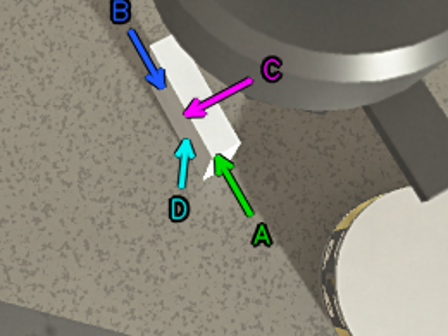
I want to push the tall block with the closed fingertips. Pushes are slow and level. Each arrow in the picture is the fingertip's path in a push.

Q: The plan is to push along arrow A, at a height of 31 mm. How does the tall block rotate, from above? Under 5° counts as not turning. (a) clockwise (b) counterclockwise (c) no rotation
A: c
